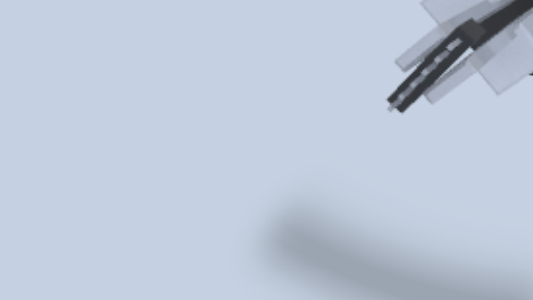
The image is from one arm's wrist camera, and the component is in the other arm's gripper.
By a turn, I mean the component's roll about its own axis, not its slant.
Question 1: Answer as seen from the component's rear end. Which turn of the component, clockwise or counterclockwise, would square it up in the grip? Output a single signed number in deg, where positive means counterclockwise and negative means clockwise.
7.0
